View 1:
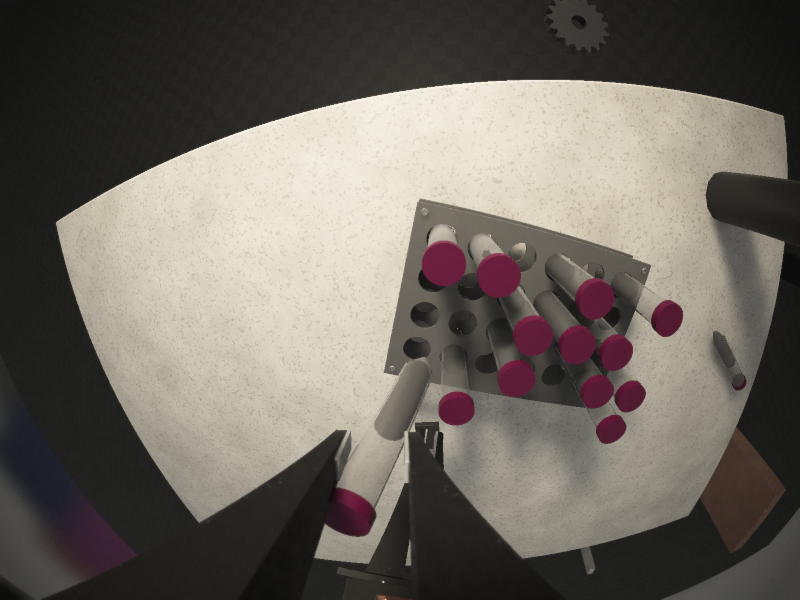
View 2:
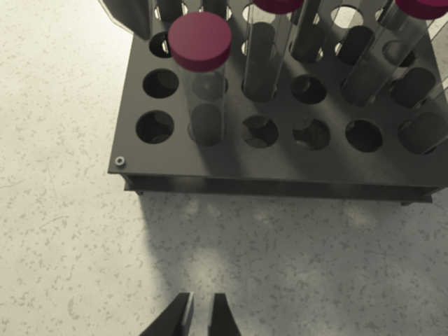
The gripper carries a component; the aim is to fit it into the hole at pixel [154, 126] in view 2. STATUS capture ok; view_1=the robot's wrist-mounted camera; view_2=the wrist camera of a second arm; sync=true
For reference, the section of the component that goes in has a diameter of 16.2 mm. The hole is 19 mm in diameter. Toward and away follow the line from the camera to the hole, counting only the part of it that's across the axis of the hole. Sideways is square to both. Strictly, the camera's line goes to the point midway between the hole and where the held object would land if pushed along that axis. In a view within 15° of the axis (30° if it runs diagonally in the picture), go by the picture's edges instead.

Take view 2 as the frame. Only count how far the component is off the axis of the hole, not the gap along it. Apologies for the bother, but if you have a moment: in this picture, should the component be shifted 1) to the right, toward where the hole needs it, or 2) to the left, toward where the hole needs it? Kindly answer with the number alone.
2

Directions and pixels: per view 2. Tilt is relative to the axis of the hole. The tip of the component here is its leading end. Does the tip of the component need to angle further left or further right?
Further left

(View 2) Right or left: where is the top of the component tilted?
left

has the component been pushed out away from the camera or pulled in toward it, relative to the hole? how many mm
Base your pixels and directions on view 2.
pushed out away from the camera, 14.0 mm
